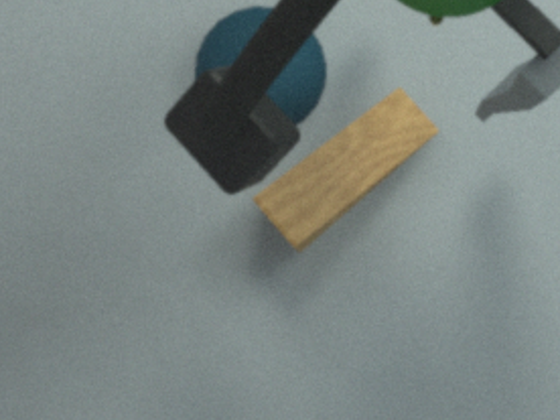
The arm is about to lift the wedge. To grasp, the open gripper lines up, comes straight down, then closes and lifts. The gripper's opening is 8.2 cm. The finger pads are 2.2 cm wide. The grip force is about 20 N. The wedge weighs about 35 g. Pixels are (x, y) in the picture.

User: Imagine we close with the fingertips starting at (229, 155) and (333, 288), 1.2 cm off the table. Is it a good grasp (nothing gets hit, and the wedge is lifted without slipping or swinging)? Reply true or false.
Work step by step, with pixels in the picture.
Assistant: Way in: clear.
The fingers overlap it by 2.7 cm from their tips.
Width at the pads: 2.9 cm
Once gripped, the pads press on it head-on.
Weight: about 35 g
Center of mass: (329, 183), 2.9 cm horizontally from the middle of where it's gripped
The pads can hold that.
Answer: true
